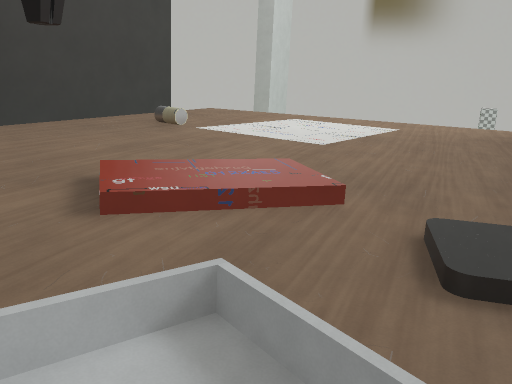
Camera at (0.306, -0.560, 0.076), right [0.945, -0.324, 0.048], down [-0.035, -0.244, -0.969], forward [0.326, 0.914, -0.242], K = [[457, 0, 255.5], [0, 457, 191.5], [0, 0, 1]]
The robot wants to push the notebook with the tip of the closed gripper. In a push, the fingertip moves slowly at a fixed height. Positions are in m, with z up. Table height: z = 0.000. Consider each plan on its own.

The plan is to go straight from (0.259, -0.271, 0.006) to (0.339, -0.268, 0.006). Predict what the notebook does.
It slides along with almost no turn.

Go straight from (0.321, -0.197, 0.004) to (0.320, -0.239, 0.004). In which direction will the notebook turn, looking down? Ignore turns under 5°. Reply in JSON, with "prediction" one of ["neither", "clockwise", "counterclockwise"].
{"prediction": "counterclockwise"}

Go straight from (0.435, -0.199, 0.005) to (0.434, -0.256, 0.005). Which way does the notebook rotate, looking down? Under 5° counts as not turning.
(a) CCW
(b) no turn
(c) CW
c

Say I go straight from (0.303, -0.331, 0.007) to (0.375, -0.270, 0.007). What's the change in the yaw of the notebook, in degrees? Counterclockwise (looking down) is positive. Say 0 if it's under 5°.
-17
